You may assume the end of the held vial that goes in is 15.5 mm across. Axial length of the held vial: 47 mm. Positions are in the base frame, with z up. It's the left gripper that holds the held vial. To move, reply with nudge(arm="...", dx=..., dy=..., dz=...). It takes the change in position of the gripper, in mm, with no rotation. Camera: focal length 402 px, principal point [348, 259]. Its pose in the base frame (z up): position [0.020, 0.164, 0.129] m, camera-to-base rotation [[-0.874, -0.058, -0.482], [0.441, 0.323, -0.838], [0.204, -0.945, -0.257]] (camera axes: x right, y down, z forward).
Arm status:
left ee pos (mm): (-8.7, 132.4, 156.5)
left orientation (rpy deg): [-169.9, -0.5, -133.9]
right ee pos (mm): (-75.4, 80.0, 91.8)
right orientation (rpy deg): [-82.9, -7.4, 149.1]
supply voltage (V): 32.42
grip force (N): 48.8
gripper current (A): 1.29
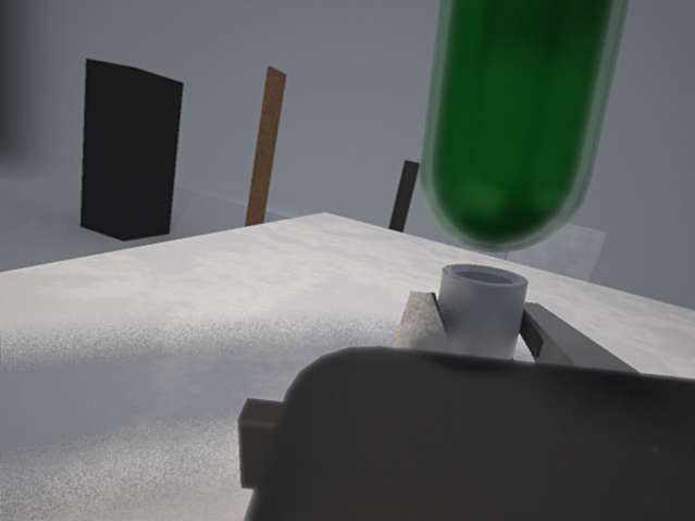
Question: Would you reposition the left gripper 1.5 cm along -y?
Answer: nudge(arm="left", dx=0.0, dy=-15.0, dz=0.0)
